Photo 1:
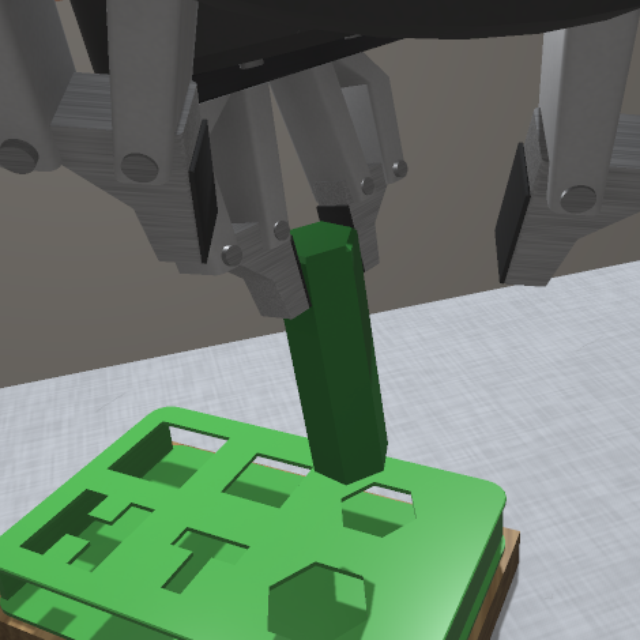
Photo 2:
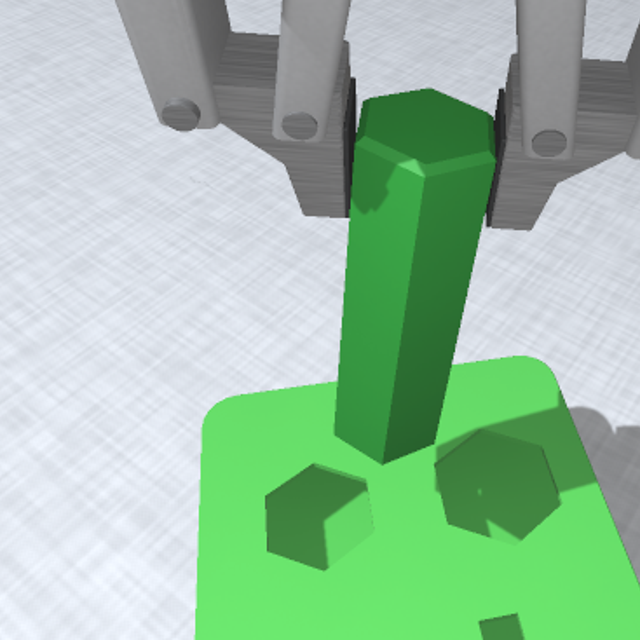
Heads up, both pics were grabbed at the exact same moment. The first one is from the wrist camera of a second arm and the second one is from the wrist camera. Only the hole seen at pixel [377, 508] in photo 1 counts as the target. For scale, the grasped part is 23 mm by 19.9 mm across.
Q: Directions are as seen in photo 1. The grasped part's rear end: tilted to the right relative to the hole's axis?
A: no

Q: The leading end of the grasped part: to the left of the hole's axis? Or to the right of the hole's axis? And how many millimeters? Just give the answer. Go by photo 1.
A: 7 mm left

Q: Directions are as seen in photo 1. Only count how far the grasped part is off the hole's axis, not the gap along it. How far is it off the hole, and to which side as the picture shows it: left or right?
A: 7 mm to the left

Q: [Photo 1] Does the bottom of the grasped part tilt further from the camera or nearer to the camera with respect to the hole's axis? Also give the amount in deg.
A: 4 degrees further

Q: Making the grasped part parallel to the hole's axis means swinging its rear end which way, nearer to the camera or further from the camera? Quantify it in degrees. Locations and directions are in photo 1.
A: 4 degrees further

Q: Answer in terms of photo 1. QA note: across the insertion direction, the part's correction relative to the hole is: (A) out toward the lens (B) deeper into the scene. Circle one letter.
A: B

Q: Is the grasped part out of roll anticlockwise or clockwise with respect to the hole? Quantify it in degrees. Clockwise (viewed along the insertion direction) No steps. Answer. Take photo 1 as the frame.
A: 13 degrees clockwise

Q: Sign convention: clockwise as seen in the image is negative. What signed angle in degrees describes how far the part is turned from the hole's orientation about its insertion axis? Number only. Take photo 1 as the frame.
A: -13
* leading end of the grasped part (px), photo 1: [352, 460]
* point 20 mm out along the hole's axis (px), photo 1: [374, 457]
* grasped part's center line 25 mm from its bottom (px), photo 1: [340, 390]
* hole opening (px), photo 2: [318, 513]
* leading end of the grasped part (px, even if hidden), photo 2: [385, 418]
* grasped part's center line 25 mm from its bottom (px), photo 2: [397, 336]
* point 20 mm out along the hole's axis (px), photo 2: [312, 461]
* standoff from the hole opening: 30 mm
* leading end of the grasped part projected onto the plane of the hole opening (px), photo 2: [387, 500]
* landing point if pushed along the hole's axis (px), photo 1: [358, 541]

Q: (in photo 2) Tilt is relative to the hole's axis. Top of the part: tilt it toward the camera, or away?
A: Away

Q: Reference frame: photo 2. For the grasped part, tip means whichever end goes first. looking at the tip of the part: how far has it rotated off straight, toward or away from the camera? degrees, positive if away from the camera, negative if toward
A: +2°
